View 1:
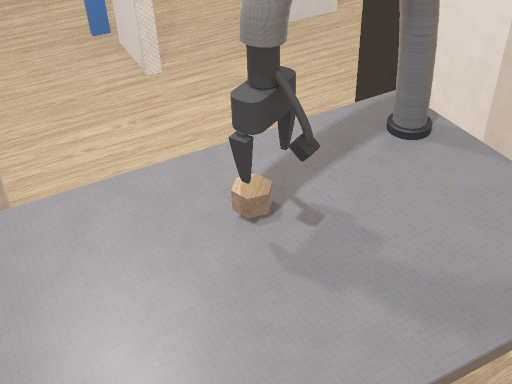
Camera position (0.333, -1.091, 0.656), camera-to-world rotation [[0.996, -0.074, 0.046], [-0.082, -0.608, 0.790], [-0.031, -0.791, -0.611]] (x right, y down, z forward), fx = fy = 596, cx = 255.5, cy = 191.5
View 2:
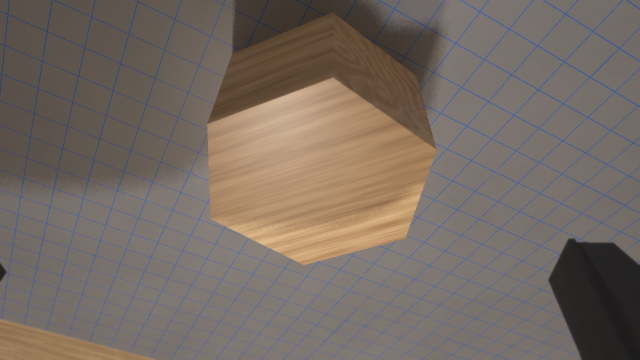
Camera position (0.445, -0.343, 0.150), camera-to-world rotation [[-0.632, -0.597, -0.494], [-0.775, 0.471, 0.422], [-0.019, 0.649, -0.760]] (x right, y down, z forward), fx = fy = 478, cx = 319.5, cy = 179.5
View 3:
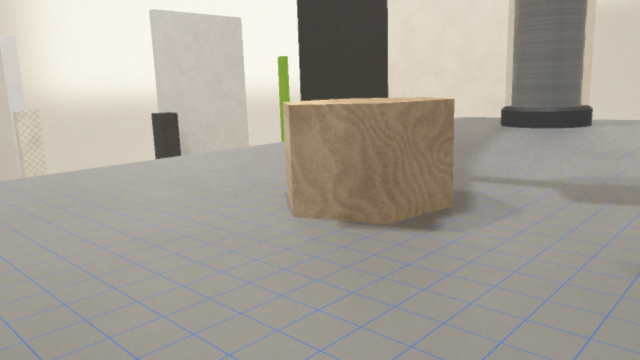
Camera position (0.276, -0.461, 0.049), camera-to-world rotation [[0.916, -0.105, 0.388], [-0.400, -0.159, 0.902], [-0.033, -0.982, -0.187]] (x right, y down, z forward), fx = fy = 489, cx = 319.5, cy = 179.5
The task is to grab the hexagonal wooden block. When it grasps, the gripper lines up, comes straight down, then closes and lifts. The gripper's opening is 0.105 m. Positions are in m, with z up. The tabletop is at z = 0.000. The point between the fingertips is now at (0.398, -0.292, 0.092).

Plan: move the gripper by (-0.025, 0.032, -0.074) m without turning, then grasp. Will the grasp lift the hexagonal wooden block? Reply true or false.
true
